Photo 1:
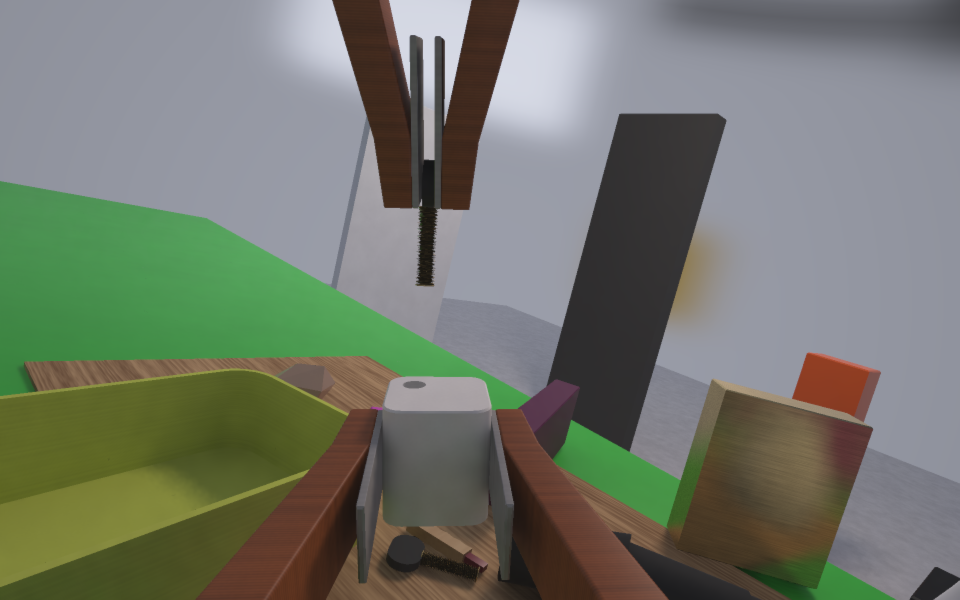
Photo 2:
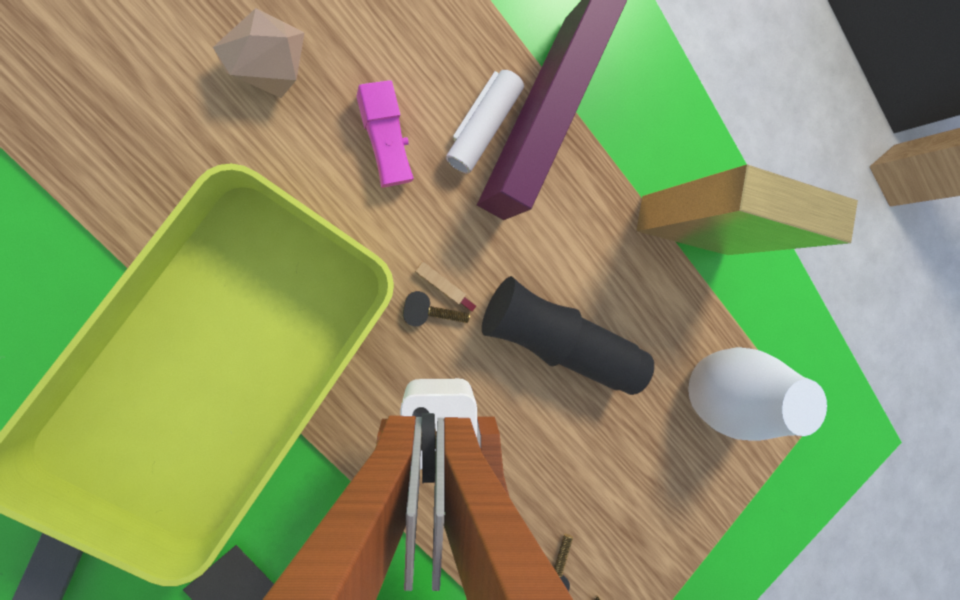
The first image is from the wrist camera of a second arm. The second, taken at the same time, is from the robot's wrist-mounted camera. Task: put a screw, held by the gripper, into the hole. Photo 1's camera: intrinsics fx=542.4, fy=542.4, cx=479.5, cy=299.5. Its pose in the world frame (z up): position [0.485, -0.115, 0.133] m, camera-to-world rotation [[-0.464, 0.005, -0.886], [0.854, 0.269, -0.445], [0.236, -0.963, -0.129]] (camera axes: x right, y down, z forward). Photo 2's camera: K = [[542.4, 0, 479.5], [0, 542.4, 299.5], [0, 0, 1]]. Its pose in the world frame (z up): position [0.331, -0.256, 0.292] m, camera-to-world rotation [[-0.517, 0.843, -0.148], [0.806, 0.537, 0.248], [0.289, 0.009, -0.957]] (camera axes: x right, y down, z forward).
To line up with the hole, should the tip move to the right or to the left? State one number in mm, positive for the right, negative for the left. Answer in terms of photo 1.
-2.9

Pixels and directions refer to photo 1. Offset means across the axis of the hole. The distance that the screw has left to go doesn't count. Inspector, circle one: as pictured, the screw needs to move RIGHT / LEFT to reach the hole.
Left

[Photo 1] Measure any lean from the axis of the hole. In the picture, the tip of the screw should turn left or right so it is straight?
right

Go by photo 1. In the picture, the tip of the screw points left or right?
left

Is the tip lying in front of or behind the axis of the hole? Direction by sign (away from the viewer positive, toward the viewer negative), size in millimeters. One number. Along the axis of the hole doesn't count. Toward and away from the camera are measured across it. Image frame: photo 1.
2.6

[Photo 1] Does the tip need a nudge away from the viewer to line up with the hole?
no

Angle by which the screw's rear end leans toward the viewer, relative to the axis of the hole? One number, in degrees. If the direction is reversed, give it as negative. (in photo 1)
-6

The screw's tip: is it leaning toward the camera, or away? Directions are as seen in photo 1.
toward
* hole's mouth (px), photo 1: (414, 384)
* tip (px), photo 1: (424, 285)
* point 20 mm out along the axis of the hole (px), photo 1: (414, 319)
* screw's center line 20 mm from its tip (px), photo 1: (428, 217)
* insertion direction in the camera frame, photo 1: [-0.03, 0.98, 0.17]
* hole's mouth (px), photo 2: (421, 415)
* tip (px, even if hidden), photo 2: (426, 429)
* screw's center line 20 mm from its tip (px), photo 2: (427, 441)
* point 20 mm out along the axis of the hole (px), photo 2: (419, 429)
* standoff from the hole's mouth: 29.6 mm
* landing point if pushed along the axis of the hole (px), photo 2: (428, 408)
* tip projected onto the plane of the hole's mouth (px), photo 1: (423, 381)

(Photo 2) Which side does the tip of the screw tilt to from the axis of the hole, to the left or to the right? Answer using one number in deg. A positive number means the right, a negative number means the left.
-2

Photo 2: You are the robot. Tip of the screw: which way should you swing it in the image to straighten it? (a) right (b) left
a
